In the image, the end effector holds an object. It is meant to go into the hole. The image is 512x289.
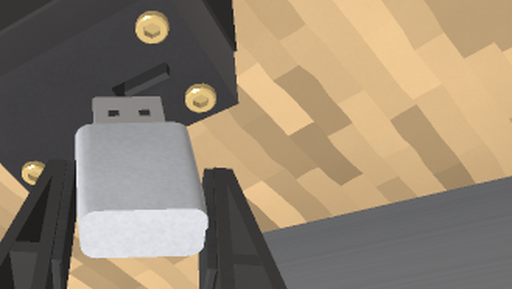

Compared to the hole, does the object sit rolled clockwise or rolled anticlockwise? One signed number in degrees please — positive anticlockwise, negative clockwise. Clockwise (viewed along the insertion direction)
-33.7
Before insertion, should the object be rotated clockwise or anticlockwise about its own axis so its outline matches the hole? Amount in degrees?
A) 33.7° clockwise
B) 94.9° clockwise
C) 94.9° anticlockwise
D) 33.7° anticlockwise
D
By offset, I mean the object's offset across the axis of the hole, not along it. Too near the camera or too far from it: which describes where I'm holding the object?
Too near the camera.
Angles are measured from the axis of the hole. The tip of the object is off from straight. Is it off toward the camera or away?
away
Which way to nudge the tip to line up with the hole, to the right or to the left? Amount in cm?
0.30 cm right
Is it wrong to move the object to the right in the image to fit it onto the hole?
No
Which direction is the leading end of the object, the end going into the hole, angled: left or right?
left
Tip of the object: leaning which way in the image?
Left
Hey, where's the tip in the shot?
[126, 107]
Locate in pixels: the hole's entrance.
[144, 84]
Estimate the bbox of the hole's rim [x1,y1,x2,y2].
[110, 61, 178, 105]
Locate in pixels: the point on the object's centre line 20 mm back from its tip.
[135, 173]
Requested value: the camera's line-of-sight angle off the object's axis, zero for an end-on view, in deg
31.4
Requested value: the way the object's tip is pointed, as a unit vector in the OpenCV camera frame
[-0.04, -0.63, 0.77]
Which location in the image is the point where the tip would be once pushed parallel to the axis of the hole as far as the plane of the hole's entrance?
[129, 67]
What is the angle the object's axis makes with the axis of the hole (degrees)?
9.9
